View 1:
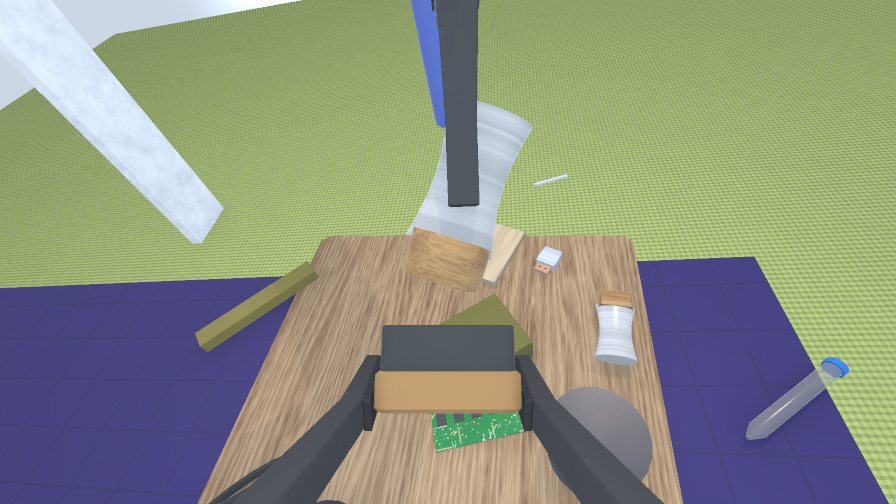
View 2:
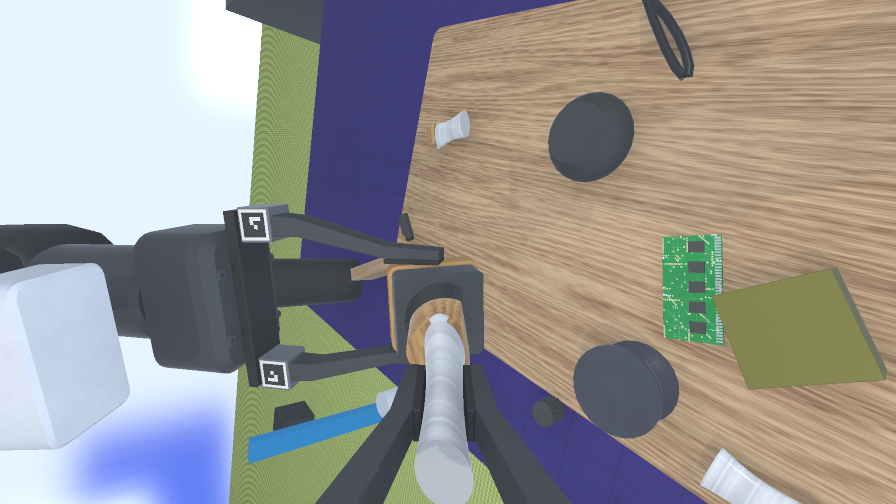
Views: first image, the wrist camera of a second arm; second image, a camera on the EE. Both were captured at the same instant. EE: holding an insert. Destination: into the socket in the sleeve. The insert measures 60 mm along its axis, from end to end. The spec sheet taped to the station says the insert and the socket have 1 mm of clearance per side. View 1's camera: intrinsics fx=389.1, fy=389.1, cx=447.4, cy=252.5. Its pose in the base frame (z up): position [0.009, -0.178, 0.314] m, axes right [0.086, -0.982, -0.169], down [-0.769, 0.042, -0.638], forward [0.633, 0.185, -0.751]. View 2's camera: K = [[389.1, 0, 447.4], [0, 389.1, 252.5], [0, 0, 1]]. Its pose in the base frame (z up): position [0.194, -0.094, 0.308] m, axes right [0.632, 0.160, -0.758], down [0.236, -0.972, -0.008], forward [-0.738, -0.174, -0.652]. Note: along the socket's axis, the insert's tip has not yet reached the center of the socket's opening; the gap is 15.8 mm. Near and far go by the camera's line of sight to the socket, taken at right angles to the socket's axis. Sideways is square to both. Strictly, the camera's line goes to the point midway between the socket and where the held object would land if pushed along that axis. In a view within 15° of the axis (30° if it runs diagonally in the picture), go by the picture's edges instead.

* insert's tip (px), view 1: (439, 280)
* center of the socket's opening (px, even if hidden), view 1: (447, 327)
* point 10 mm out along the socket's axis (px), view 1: (447, 298)
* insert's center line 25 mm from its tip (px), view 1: (460, 211)
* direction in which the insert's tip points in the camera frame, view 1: [-0.29, 0.96, 0.00]
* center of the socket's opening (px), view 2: (441, 317)
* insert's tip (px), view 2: (445, 325)
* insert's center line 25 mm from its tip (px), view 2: (444, 373)
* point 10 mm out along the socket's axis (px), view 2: (446, 326)
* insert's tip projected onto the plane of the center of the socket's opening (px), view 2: (437, 311)
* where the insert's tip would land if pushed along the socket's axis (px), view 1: (438, 327)
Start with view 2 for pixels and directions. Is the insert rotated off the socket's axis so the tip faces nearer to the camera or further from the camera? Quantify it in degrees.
nearer, 10.6°
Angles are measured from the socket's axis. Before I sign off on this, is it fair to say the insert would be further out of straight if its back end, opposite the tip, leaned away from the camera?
Yes
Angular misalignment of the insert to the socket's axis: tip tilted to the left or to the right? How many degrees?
right, 18.6°
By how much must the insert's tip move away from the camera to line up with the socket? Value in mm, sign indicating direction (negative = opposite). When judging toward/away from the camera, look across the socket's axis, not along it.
3.5
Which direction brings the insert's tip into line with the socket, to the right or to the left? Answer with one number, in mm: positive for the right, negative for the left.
0.2
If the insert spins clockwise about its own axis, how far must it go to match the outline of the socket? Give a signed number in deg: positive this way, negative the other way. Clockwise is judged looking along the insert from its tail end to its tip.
9.2
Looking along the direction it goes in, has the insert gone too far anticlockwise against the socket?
Yes
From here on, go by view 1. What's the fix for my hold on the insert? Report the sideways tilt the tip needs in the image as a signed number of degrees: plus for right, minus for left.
17.0°
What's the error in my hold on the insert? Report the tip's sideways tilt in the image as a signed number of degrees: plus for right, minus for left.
-17.0°
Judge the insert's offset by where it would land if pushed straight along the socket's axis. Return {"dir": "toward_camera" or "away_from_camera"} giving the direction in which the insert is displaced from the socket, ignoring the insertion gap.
{"dir": "toward_camera"}
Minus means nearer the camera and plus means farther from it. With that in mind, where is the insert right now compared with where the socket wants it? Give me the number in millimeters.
-1.6 mm
